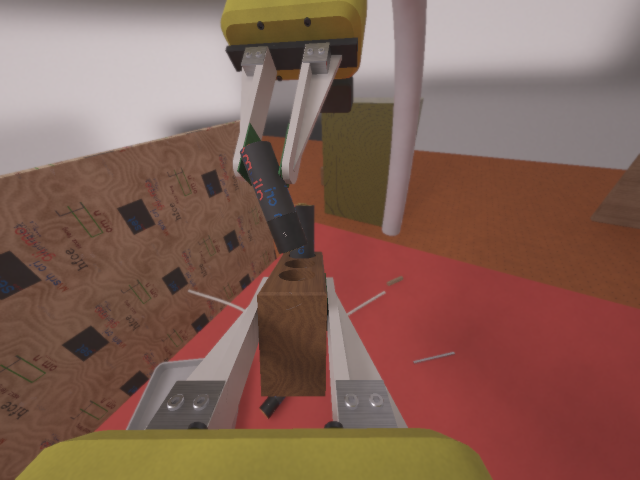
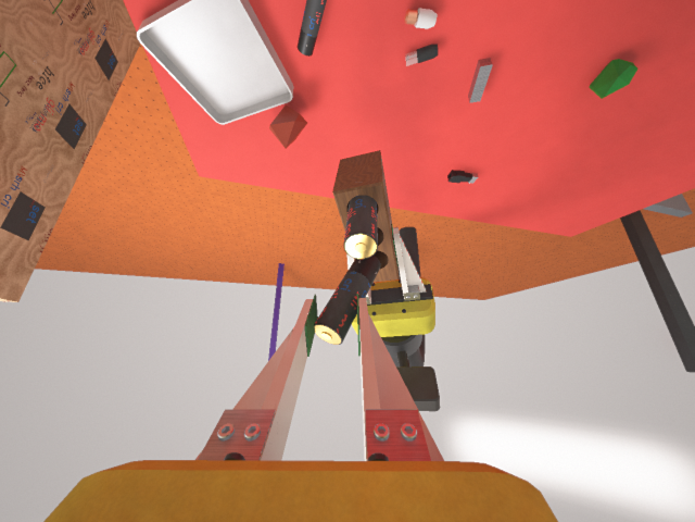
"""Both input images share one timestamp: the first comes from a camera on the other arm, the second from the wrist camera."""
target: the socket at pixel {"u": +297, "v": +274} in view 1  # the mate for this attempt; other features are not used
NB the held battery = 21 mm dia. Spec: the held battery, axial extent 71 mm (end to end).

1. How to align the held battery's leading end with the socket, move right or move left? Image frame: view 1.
right
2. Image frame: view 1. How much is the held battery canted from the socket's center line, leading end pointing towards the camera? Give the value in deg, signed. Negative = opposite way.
6
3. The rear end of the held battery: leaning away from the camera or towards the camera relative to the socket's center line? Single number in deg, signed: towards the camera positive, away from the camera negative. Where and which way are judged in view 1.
-6
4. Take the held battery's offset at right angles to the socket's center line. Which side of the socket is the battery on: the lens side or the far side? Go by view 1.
the far side
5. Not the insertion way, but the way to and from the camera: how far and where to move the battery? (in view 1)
12.5 mm closer to the camera
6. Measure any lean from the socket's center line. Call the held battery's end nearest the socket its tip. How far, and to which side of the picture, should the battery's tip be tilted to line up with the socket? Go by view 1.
20° to the left
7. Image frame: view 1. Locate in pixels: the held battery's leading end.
(293, 248)
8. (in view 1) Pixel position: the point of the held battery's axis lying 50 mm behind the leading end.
(266, 177)
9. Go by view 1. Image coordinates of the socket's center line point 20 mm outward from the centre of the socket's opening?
(296, 244)
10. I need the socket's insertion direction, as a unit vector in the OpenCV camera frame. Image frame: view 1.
[-0.01, 0.99, 0.17]
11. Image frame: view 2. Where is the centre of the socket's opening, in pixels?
(375, 260)
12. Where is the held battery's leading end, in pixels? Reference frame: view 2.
(368, 262)
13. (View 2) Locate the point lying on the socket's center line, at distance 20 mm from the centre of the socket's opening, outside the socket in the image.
(375, 277)
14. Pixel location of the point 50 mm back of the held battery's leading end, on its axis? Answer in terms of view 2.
(341, 310)
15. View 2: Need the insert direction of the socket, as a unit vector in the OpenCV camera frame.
[0.07, -0.68, 0.73]
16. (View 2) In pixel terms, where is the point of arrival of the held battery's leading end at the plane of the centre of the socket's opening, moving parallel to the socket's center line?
(368, 250)
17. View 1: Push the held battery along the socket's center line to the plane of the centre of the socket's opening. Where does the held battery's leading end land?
(293, 269)
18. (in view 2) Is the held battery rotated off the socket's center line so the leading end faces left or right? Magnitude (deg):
right, 21 deg
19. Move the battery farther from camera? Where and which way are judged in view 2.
Yes
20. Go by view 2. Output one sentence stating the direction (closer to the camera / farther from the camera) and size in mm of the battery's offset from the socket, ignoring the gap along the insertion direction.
The battery is 11.5 mm closer to the camera.
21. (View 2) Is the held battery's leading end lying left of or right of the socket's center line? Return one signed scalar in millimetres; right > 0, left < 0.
-5.4
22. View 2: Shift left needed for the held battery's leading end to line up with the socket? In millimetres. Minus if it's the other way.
-5.4
